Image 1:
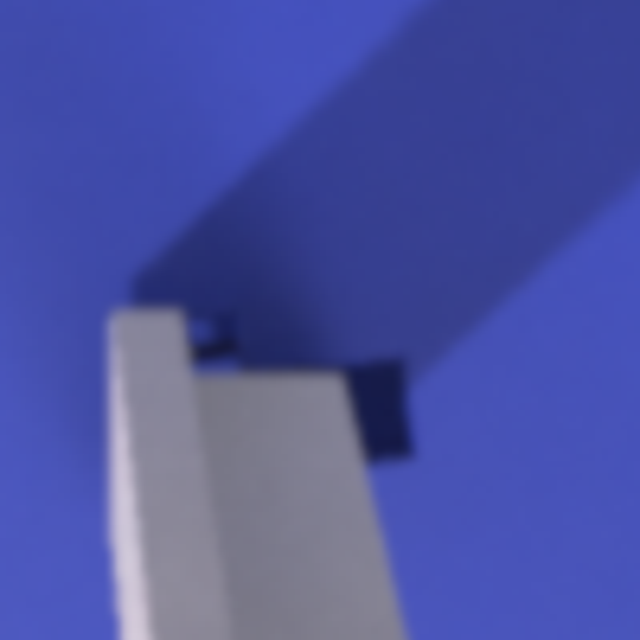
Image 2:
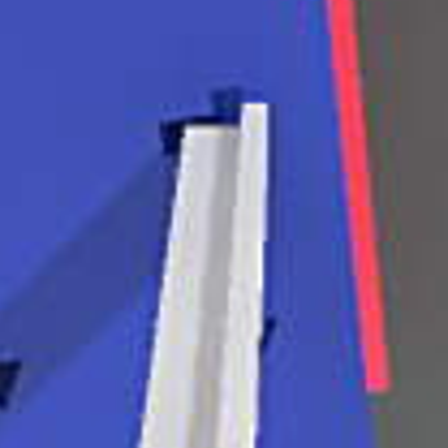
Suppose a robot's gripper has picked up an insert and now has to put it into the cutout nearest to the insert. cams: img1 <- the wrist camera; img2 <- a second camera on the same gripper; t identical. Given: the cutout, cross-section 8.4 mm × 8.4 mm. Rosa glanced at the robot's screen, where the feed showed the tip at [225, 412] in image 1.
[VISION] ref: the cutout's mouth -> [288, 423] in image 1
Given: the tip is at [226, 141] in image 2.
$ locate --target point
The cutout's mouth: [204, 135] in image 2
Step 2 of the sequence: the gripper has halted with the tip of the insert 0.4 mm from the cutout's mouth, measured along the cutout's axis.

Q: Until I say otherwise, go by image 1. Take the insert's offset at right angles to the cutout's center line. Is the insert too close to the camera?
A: Yes.

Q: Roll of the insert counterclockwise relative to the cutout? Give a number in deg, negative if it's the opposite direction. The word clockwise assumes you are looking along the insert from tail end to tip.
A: -8

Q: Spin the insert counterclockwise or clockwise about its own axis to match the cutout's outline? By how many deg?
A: Counterclockwise, 8°

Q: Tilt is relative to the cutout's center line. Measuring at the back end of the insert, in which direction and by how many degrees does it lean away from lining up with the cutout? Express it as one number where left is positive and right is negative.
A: -3°

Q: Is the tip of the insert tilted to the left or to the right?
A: The tip is tilted to the left.
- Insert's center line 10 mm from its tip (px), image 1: [243, 514]
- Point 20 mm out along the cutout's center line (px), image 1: [298, 632]
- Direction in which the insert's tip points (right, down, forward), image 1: [-0.08, -0.35, 0.94]
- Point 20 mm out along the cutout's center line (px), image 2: [205, 228]
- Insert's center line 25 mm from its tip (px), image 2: [215, 257]
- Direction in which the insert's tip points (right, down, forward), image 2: [0.09, -0.62, 0.78]
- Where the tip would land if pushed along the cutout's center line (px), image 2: [226, 139]
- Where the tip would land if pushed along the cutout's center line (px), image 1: [225, 409]
